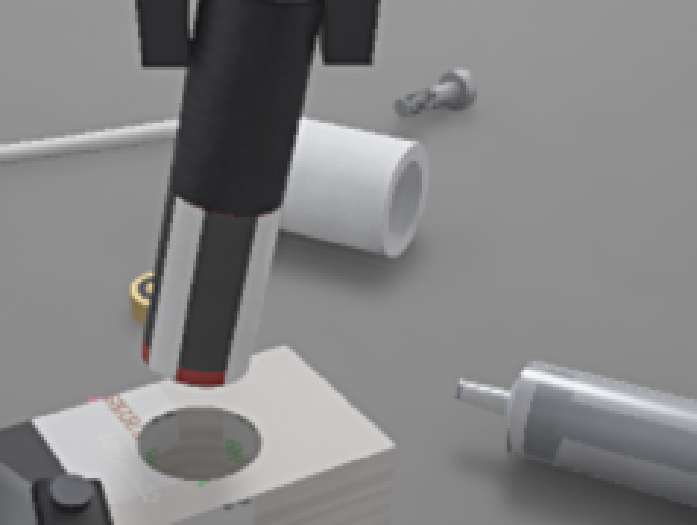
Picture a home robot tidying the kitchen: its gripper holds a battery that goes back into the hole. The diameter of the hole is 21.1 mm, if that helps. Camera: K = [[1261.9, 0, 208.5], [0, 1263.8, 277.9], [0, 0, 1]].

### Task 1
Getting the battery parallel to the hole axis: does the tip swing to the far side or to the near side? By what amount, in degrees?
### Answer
0°
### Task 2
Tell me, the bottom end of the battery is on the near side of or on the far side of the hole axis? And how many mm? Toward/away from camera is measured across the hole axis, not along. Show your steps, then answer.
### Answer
Tip at (195, 358), hole at (199, 441)
Gap along the axis ≈ 12.3 mm
Pushed straight in, it lands at (196, 419)
Its miss has a component of 22.7 px to the far side
Scale that way ≈ 3.47 px/mm
Offset = 22.7 / 3.47 = 6.5 mm
Final answer: Far side, 6.5 mm
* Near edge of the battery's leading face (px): (195, 389)
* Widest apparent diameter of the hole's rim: 125 px
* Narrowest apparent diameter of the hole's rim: 75 px
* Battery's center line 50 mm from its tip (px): (247, 77)
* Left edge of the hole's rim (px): (136, 442)
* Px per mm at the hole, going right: 6.0
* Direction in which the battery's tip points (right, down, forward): [-0.16, 0.87, 0.48]
